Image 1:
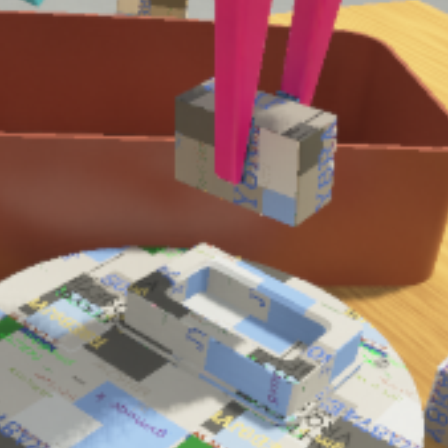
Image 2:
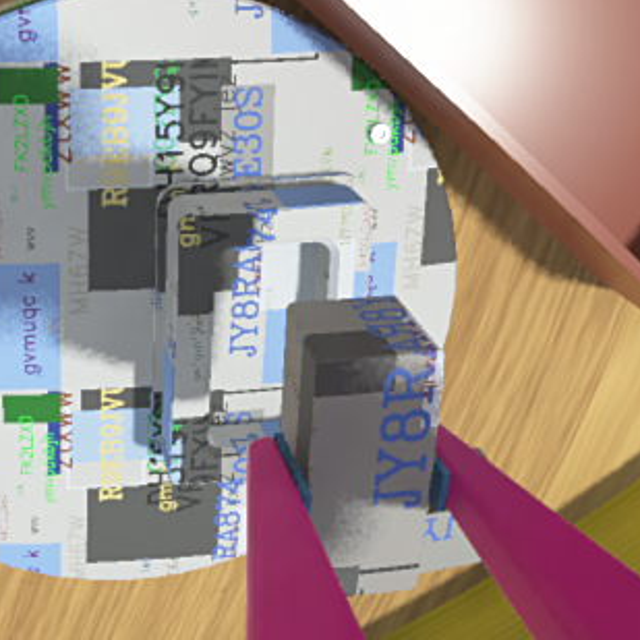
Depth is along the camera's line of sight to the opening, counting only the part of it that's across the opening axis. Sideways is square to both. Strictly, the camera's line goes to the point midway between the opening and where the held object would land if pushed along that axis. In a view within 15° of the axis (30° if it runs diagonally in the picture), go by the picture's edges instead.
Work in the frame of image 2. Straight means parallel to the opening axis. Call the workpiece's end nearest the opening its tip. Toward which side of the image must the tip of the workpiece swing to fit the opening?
Left
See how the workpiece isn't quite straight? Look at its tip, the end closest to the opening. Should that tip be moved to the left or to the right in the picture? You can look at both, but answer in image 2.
Left
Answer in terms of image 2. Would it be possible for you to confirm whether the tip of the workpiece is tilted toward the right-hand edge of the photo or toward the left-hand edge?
It is tilted toward the right-hand edge.
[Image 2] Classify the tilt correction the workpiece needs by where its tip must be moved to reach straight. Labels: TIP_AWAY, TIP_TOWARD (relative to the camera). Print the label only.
TIP_TOWARD
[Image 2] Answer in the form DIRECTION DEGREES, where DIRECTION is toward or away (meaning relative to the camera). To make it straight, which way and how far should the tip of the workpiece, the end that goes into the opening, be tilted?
toward 6
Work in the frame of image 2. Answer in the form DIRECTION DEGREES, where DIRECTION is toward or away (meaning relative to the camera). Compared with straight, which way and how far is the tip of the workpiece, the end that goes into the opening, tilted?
away 6
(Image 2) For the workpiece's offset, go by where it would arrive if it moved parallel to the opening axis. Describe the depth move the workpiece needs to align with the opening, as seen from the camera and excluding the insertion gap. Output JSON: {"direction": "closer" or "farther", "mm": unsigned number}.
{"direction": "farther", "mm": 4.1}
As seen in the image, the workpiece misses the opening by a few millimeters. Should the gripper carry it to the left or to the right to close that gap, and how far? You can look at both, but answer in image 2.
To the left, 4.8 mm
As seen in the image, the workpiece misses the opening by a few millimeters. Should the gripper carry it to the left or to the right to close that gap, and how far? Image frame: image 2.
To the left, 4.8 mm
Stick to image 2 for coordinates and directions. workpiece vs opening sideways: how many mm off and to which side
4.8 mm, right
